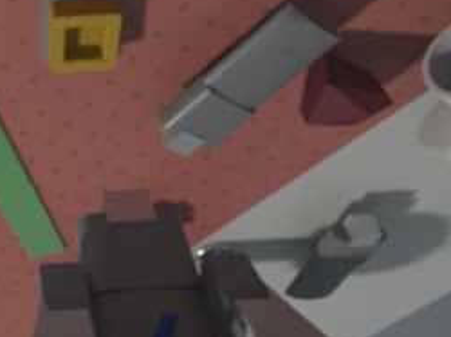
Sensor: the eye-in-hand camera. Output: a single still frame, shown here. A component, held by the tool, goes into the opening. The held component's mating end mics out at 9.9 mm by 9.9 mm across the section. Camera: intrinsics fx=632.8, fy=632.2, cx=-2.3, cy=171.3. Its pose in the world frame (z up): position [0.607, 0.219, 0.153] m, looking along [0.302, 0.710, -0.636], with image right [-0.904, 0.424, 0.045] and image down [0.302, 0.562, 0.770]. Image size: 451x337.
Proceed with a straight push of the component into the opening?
Yes. It's lined up and straight, so slide it straight in.
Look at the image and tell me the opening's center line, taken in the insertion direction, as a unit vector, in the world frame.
[0.03, 0.06, -1.00]
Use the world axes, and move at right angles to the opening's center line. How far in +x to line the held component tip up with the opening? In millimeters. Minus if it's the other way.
0.0
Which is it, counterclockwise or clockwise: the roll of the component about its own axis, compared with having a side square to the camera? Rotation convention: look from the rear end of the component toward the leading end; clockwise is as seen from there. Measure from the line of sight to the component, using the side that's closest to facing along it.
Clockwise
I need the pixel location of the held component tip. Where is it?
x=122, y=204
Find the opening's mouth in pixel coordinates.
x=85, y=44
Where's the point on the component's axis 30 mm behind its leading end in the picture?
x=150, y=324
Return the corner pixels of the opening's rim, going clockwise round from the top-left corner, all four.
x=66, y=28, x=106, y=26, x=103, y=59, x=64, y=61
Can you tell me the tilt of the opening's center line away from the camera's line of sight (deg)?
36.4°
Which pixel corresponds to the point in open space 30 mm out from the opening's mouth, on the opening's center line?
x=101, y=113
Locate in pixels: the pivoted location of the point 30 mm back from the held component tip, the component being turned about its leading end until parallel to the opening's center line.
x=150, y=324
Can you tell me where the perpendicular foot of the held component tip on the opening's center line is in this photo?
x=122, y=204
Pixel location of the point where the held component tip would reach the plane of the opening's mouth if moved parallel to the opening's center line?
x=85, y=44
